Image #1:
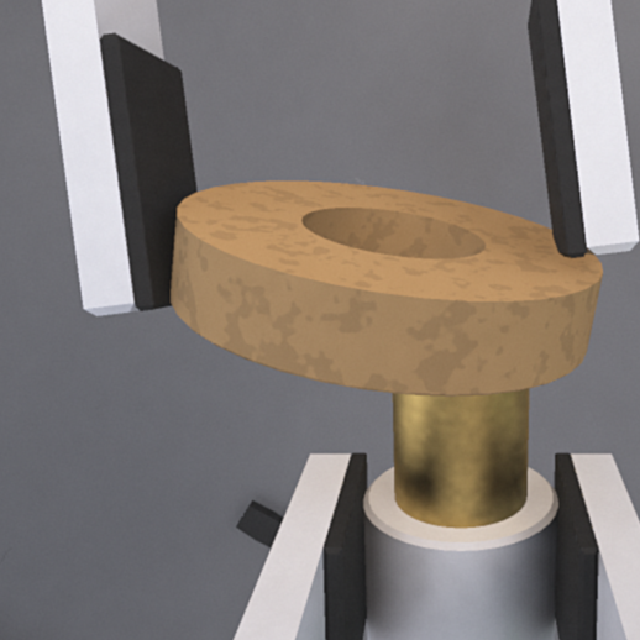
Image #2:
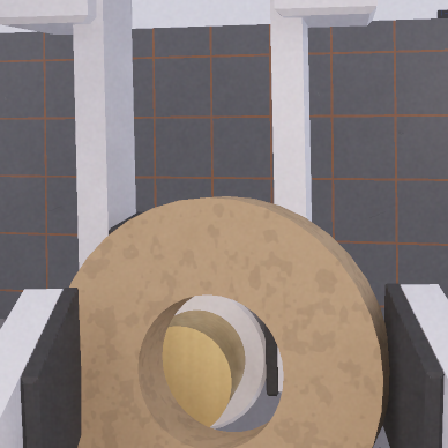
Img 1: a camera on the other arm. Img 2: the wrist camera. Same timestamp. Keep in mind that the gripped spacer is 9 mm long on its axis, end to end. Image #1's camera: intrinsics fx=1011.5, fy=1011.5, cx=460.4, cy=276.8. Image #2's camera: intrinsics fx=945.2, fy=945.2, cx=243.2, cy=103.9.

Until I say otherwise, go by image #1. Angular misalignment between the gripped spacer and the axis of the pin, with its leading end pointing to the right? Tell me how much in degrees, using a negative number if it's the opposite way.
-9
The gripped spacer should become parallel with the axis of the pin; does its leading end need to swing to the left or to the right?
Right
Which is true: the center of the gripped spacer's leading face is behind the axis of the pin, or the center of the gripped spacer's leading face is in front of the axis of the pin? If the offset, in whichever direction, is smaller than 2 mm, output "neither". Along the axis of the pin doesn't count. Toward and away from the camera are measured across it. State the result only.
In front
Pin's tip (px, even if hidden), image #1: [460, 353]
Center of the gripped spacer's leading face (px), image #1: [382, 312]
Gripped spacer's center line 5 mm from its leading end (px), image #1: [389, 265]
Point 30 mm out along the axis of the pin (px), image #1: [460, 72]
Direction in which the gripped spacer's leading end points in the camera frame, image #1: [-0.16, 0.95, 0.27]
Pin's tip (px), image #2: [177, 381]
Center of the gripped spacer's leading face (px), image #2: [229, 359]
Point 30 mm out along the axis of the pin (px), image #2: [125, 440]
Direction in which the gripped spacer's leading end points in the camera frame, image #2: [0.27, 0.07, 0.96]
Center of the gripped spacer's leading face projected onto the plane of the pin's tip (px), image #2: [234, 350]
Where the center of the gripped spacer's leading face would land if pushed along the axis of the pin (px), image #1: [384, 368]
